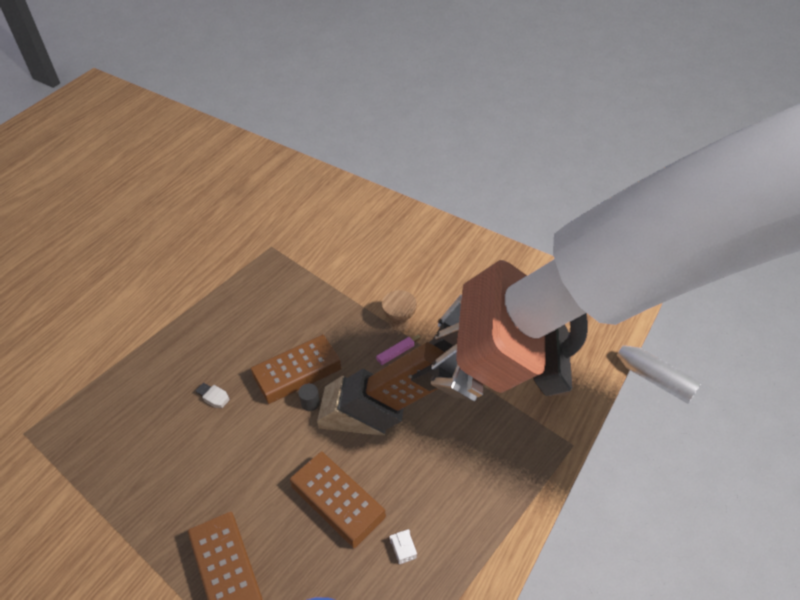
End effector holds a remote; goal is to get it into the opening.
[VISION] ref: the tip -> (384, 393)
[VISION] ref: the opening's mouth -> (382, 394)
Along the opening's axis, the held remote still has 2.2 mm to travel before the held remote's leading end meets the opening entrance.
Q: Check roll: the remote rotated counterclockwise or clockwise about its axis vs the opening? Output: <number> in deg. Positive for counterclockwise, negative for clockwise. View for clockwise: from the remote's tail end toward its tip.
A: 0

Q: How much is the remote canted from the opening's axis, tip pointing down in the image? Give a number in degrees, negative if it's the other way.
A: 0
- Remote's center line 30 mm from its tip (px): (404, 382)
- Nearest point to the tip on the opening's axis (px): (384, 393)
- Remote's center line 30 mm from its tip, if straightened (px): (404, 382)
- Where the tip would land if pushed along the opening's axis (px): (382, 394)
